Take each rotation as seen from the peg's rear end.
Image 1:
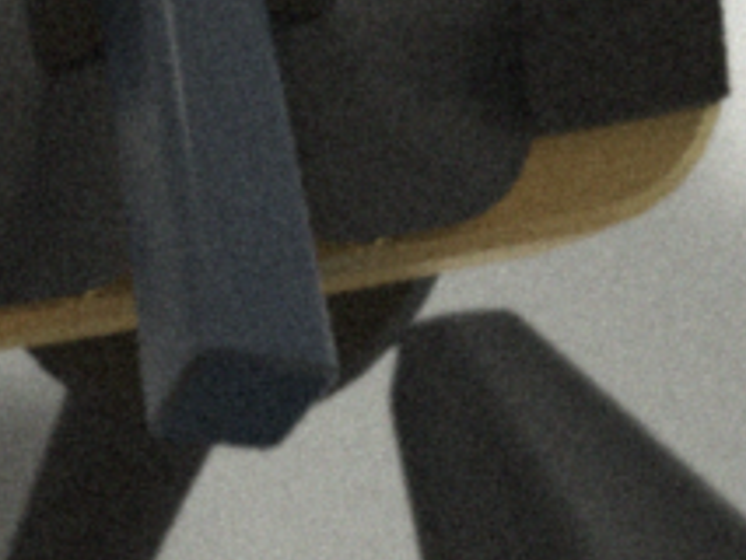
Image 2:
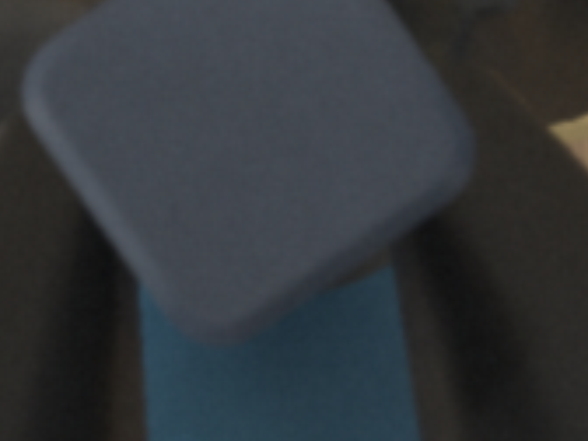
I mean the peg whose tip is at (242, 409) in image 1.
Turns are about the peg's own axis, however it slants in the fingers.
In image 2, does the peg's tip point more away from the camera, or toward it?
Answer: away

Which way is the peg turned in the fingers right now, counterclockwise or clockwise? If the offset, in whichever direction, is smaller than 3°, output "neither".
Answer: counterclockwise

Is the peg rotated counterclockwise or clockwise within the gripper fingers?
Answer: counterclockwise
